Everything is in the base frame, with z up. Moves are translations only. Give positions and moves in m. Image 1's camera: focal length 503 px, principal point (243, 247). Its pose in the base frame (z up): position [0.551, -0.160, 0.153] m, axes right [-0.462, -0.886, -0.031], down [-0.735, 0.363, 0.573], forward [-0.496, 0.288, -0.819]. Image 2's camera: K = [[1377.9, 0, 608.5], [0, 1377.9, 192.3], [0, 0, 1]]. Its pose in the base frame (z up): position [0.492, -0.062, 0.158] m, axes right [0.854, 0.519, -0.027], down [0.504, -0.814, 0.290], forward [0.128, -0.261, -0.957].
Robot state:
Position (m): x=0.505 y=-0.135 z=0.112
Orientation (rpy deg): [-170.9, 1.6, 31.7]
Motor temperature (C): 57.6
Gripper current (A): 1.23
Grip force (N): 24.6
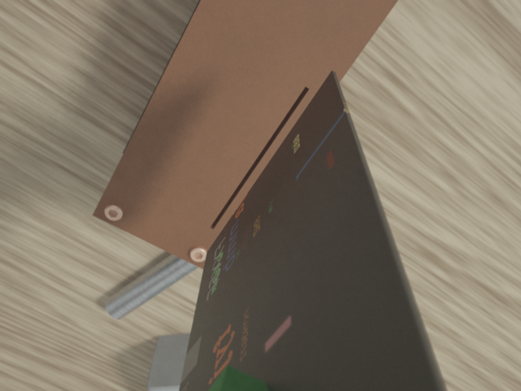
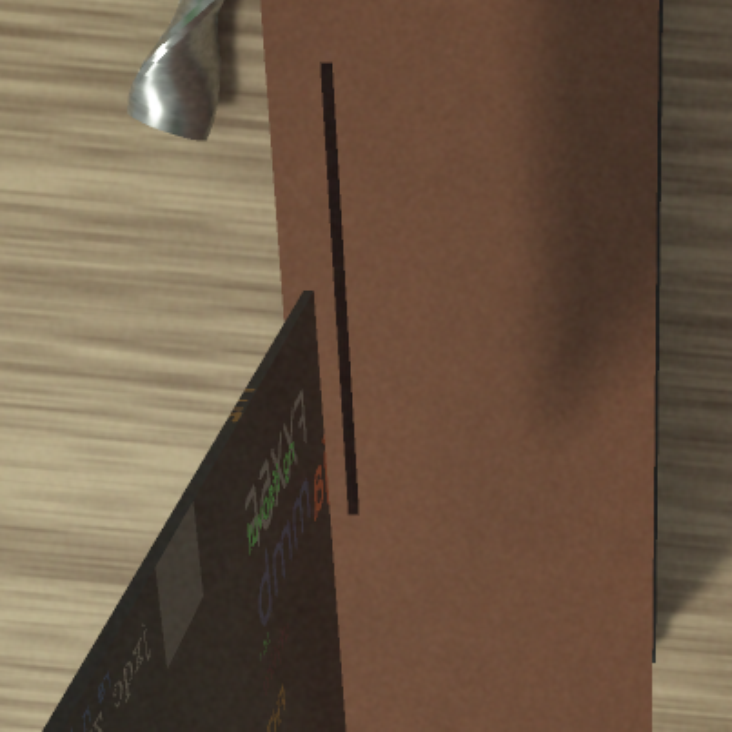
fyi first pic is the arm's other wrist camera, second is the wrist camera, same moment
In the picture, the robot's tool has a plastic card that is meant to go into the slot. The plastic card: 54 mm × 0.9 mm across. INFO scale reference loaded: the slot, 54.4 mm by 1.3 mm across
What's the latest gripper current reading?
1.23 A
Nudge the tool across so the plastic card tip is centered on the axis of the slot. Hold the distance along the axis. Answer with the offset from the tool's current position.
x=-0.011 y=0.008 z=0.000
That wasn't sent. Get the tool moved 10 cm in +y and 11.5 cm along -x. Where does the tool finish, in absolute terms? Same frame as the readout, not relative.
x=0.390 y=-0.035 z=0.112
